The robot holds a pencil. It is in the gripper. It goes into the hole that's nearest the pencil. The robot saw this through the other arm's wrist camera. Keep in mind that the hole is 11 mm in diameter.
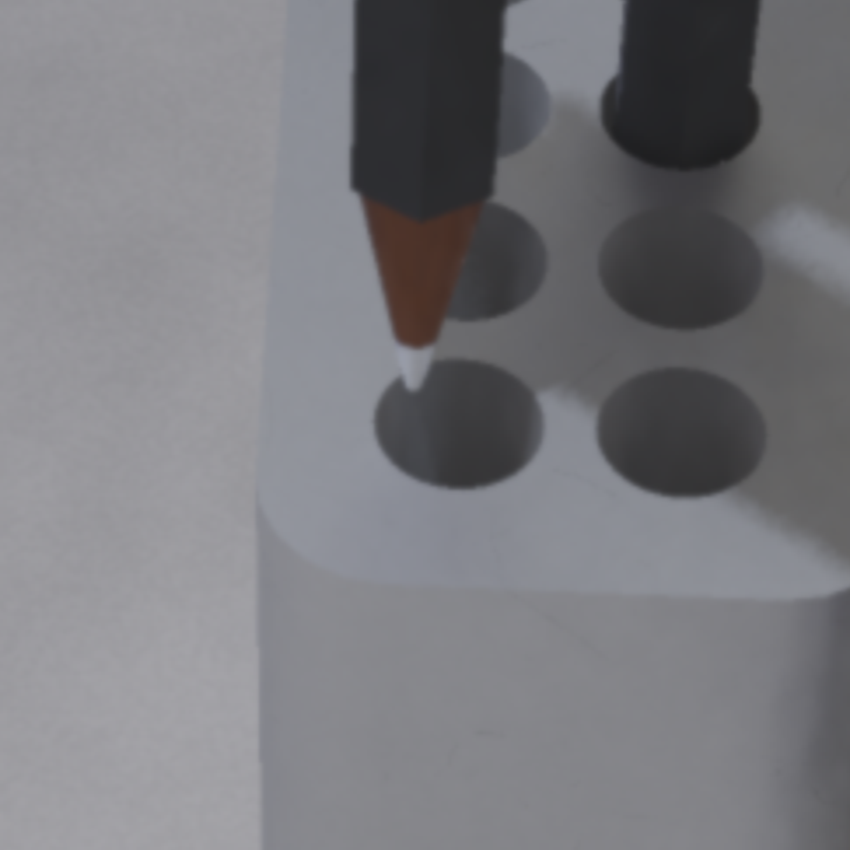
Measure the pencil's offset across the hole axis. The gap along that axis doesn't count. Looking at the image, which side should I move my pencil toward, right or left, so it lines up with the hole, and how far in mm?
Right, 3.0 mm

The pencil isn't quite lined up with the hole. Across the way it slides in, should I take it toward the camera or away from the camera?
toward
